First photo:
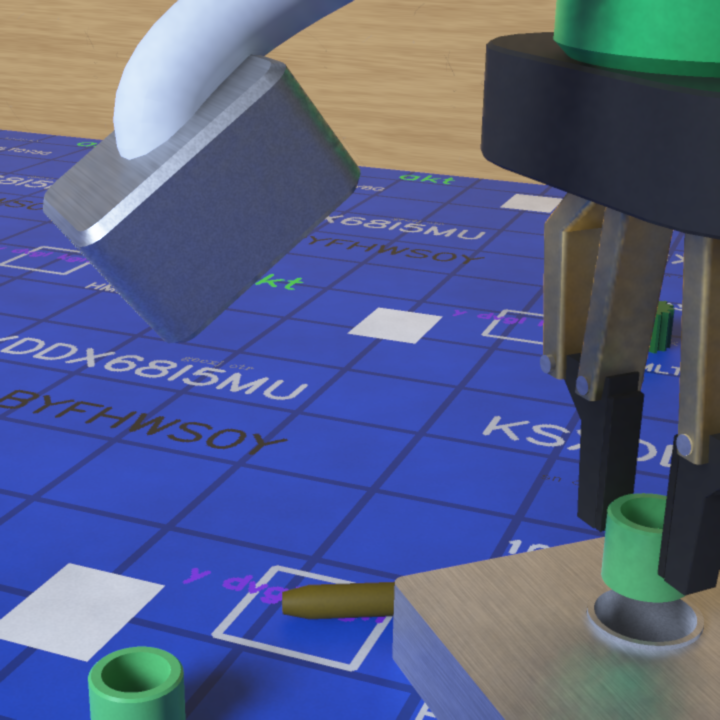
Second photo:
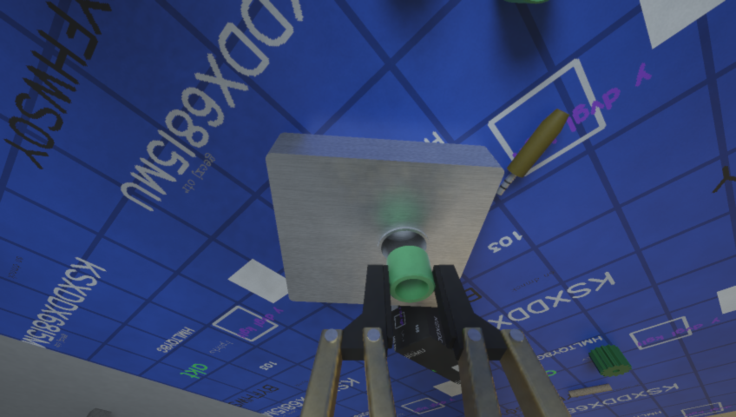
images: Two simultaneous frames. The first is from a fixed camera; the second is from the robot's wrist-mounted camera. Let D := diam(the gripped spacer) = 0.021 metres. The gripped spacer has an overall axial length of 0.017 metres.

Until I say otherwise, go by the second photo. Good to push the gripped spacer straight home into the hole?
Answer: Yes. It's lined up and straight, so push it straight in.
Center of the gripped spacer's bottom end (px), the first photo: (646, 578)
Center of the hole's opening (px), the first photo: (645, 613)
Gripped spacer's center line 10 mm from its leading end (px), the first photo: (650, 540)
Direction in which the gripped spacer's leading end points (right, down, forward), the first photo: [-0.02, 0.93, 0.36]
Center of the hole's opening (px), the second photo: (403, 247)
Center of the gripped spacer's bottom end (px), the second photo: (407, 260)
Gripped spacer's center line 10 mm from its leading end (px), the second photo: (410, 276)
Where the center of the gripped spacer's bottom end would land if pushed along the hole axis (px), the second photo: (405, 247)
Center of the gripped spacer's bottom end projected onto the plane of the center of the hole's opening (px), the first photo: (642, 611)
